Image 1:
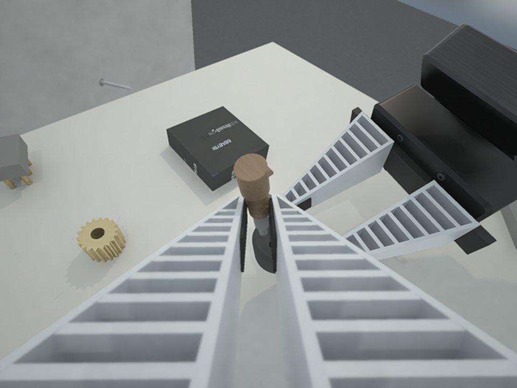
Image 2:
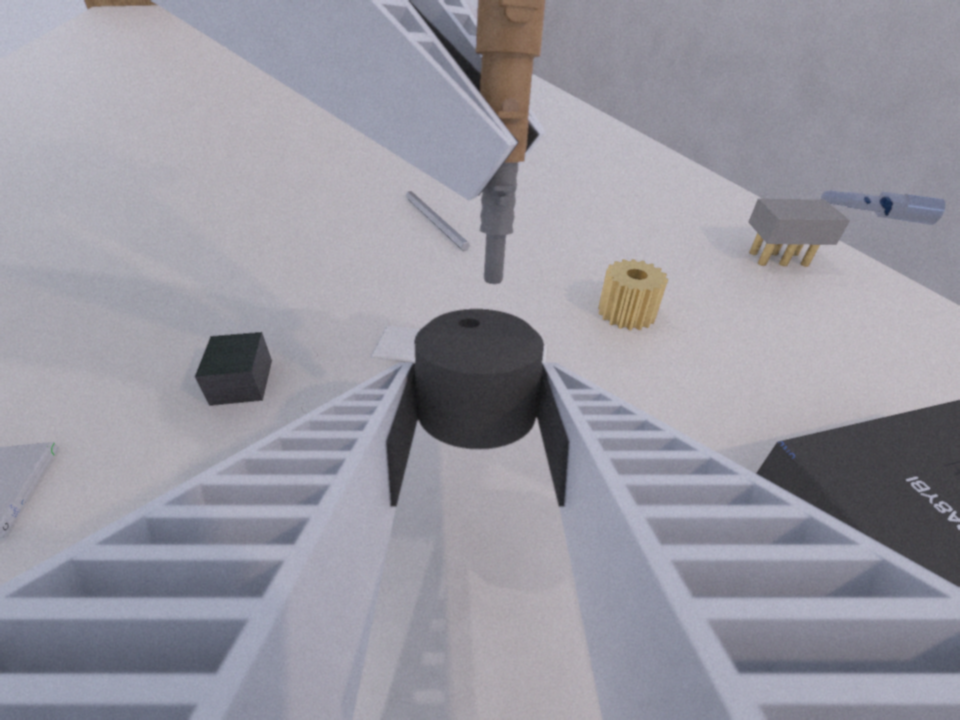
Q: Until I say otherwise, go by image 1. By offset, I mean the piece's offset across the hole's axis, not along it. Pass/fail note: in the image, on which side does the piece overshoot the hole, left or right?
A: Left

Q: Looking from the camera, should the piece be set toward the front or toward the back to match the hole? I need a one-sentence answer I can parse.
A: It should be set toward the front.

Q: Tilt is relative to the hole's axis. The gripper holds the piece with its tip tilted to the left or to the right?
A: The tip is tilted to the right.

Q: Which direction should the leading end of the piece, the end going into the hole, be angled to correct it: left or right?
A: left
